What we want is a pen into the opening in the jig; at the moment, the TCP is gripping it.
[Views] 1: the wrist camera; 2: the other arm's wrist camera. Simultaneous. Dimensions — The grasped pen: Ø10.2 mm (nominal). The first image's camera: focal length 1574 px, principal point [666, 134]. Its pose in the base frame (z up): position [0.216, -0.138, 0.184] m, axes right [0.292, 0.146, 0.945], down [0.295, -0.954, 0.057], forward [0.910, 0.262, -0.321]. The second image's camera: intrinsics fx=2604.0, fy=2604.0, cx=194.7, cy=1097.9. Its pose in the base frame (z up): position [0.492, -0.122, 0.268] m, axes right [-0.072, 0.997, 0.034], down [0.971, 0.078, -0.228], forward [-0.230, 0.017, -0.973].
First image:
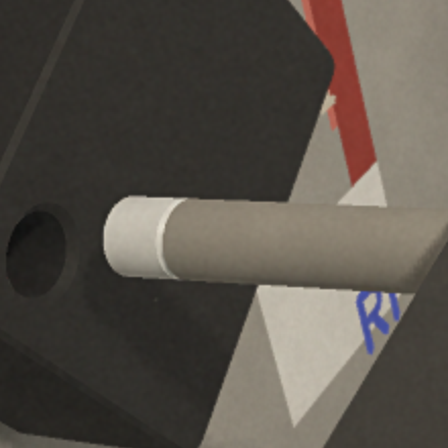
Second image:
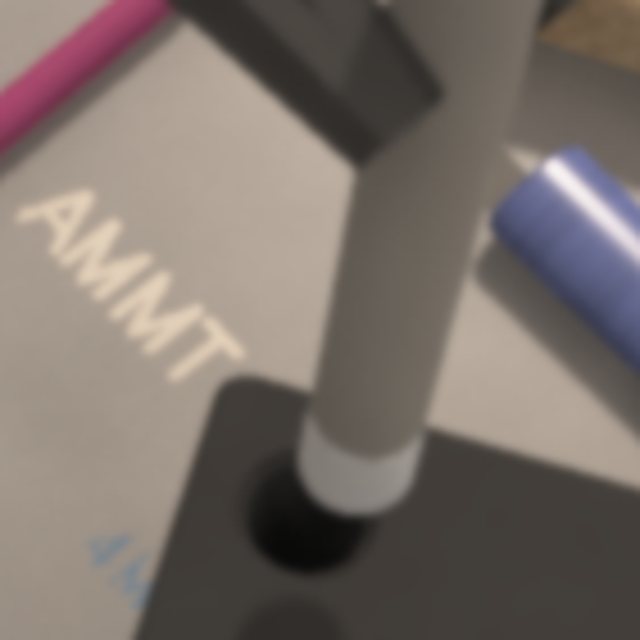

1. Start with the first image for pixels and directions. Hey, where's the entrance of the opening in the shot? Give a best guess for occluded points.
[44, 255]
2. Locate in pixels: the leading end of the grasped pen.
[125, 236]
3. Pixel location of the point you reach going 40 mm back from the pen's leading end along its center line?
[395, 250]
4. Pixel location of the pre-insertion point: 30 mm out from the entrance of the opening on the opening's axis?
[243, 275]
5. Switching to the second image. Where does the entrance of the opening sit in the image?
[306, 514]
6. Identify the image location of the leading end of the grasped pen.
[355, 468]
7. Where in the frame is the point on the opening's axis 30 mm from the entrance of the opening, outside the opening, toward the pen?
[334, 351]
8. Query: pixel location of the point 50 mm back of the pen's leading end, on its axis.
[439, 104]
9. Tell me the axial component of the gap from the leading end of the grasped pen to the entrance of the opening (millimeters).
11.1 mm
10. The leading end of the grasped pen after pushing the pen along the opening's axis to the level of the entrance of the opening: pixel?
[343, 523]
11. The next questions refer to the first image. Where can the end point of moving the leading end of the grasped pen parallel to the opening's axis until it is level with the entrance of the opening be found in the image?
[53, 229]
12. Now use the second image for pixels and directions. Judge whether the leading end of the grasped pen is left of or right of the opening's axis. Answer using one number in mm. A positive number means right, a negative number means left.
+3.6
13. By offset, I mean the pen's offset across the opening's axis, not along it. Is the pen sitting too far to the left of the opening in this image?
No
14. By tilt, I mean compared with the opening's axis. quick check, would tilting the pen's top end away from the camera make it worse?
yes
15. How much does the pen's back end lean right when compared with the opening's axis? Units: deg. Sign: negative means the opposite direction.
+1
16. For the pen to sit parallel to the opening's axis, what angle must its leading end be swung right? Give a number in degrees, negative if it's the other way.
+1
